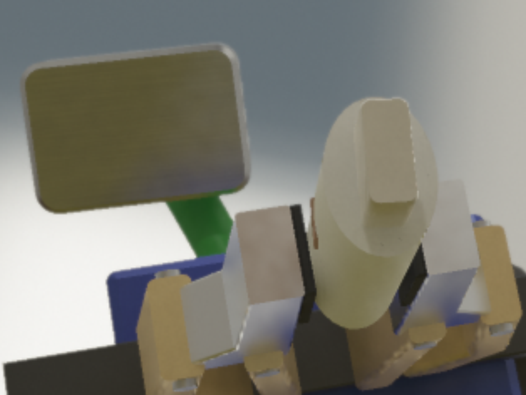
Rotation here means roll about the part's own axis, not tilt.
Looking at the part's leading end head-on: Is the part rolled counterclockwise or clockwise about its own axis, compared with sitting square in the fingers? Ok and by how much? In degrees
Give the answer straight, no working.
clockwise, 5°
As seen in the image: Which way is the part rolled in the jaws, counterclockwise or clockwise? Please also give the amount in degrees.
clockwise, 5°
